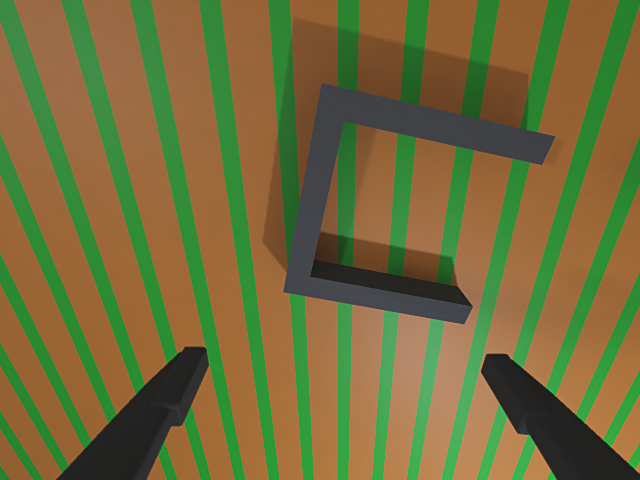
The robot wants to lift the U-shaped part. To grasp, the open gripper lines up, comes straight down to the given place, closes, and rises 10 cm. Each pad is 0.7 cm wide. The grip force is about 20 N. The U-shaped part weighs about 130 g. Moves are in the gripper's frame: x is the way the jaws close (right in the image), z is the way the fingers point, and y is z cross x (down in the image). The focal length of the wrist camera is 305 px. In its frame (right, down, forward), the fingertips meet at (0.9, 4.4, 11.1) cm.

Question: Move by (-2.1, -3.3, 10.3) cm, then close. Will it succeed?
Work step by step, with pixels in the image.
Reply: Open fingertips: (225, 194) and (383, 197)
Their height above the table: 1.2 cm
Way in: clear.
The fingers overlap it by 1.3 cm from their tips.
Width at the pads: 1.6 cm
Once gripped, the pads press on it about 10° from head-on.
Weight: about 130 g
Center of mass: (376, 211), 4.1 cm horizontally from the middle of where it's gripped
The pads can hold that.
Answer: Yes
